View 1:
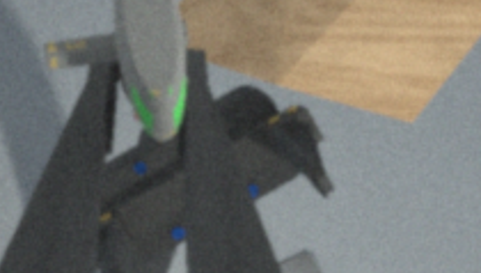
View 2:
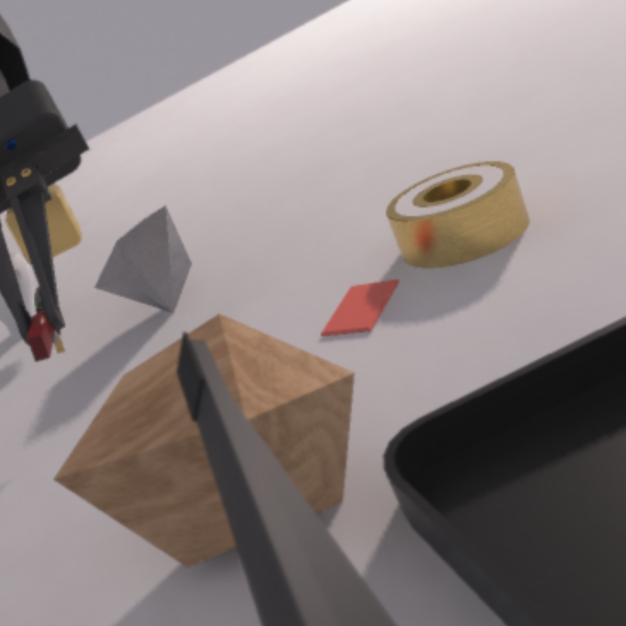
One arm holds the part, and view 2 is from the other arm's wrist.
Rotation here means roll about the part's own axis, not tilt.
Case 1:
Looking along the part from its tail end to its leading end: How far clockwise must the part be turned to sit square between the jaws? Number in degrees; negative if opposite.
11

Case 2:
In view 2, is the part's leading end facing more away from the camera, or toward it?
Toward

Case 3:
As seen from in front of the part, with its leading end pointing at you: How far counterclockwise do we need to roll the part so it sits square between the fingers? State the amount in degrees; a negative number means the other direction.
11

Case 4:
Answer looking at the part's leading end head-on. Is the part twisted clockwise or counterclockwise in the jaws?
Clockwise

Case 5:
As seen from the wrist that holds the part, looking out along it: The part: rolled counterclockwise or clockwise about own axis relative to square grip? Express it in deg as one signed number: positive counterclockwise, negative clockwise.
11
